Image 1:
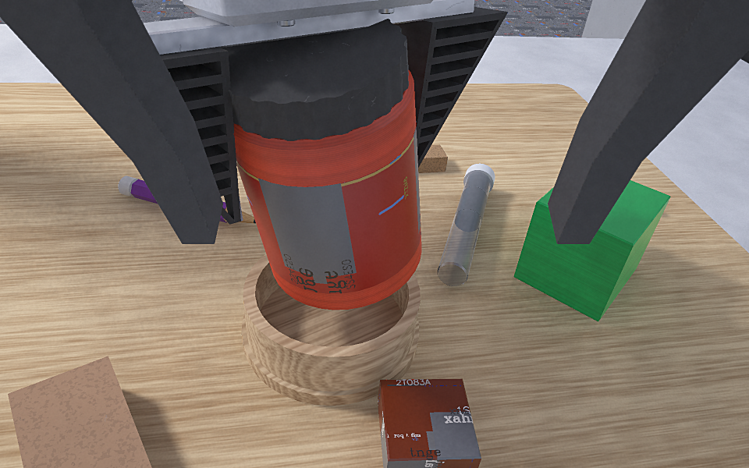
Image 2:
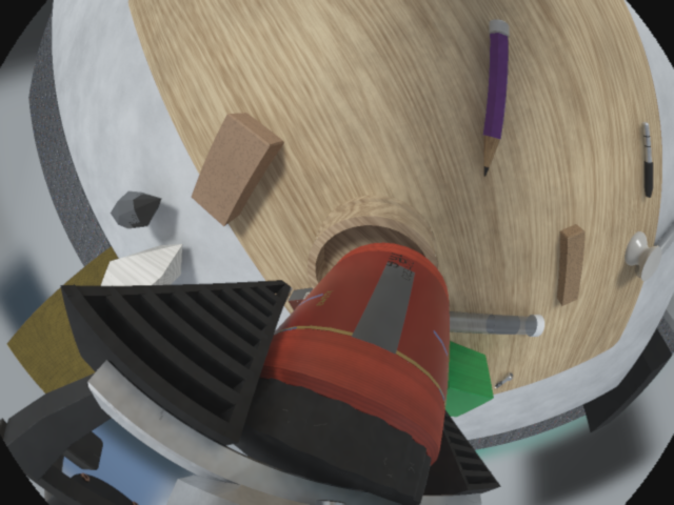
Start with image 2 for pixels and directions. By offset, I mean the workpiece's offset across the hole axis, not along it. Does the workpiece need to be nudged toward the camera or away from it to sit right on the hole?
Toward it
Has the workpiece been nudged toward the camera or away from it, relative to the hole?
Away from it
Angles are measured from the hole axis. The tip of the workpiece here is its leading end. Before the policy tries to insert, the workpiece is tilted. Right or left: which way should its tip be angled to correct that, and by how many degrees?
Left, 9 degrees
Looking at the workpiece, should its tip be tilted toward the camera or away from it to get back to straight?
toward
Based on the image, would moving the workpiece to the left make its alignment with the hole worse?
No
